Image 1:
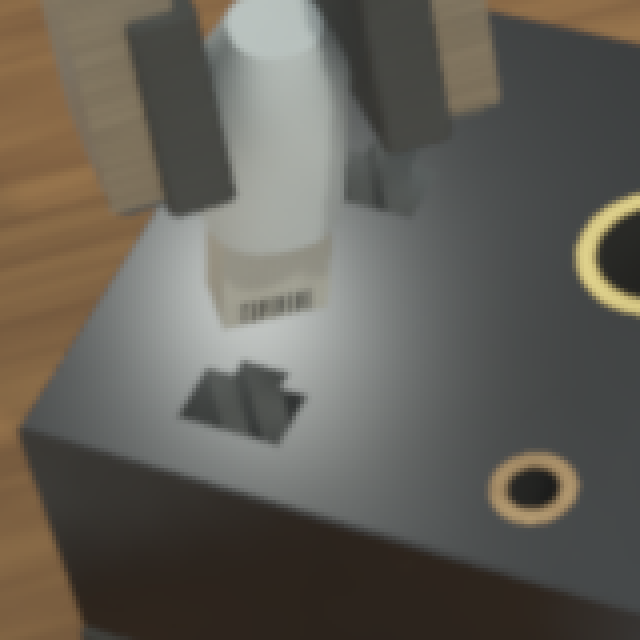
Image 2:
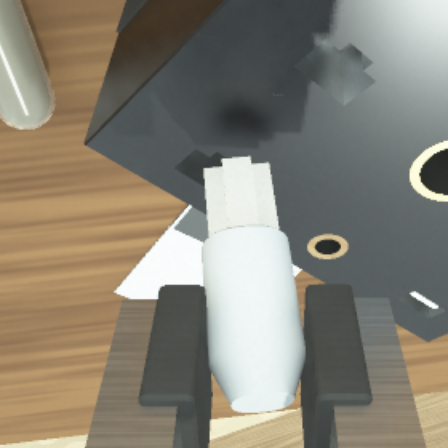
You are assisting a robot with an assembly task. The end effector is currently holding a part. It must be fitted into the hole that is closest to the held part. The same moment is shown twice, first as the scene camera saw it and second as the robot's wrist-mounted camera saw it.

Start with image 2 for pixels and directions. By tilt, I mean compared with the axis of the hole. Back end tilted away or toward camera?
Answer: away

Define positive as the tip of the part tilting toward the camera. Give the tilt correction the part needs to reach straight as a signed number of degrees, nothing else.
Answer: -5

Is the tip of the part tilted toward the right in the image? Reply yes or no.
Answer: no

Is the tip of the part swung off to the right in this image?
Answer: No.

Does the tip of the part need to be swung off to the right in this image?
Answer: Yes.

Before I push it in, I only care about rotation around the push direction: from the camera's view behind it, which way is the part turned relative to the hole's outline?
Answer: Counterclockwise

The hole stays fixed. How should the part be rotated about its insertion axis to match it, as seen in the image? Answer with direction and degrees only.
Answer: clockwise 42 degrees

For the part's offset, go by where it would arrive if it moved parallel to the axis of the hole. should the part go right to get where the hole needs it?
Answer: no

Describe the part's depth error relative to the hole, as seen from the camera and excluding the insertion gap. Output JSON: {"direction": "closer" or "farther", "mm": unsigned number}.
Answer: {"direction": "closer", "mm": 8.0}

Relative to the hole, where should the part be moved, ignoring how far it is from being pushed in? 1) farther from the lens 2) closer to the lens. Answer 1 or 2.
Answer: 1
